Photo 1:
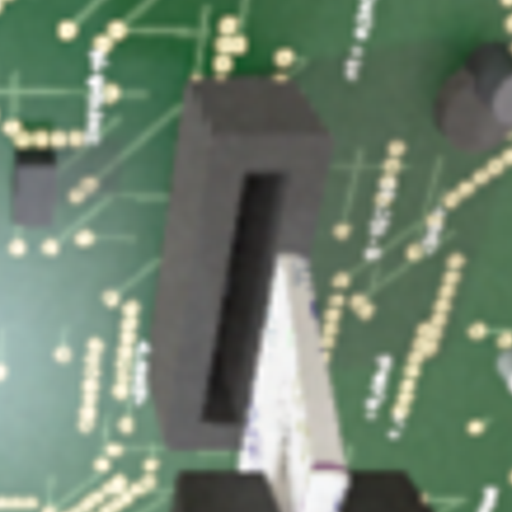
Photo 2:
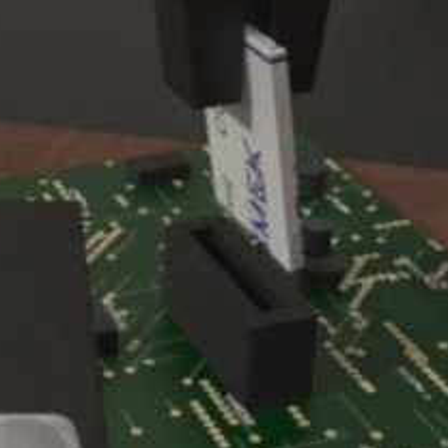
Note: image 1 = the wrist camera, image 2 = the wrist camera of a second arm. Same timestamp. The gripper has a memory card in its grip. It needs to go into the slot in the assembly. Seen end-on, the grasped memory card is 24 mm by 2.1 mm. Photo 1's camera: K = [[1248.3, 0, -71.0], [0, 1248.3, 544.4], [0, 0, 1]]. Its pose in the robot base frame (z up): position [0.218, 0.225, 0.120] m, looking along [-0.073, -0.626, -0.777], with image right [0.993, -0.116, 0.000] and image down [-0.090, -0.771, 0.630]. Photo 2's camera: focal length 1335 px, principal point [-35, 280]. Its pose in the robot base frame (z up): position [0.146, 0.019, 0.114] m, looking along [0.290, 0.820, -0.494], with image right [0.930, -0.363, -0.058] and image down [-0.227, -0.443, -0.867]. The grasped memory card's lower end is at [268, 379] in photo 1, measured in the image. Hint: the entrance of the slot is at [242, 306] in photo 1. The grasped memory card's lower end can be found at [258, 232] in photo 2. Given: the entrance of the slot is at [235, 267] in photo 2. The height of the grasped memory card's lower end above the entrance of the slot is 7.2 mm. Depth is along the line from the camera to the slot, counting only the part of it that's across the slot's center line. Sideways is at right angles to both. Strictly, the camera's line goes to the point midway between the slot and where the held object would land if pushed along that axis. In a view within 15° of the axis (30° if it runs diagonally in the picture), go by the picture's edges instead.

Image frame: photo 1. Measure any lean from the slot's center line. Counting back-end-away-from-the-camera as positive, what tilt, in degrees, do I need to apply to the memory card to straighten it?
4 degrees
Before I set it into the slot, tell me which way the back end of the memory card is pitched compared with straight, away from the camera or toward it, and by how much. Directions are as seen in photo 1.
Toward the camera by 4°
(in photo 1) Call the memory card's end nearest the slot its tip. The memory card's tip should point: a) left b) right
a
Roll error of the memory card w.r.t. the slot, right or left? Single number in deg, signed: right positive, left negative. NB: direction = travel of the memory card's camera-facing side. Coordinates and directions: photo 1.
-1
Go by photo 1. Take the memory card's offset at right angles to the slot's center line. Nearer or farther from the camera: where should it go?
nearer
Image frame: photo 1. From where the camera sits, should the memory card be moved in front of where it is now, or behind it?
in front
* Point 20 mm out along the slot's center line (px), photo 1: [290, 426]
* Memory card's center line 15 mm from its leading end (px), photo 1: [279, 475]
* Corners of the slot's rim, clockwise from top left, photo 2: [188, 230], [213, 226], [288, 307], [261, 312]
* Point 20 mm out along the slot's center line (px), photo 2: [241, 141]
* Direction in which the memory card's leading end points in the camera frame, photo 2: [0.20, 0.83, 0.52]
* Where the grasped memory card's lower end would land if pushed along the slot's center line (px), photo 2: [255, 276]
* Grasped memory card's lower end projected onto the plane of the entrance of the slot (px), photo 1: [252, 339]
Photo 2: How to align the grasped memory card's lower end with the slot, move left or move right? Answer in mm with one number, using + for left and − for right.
2.9
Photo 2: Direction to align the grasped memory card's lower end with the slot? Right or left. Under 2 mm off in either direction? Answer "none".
Left
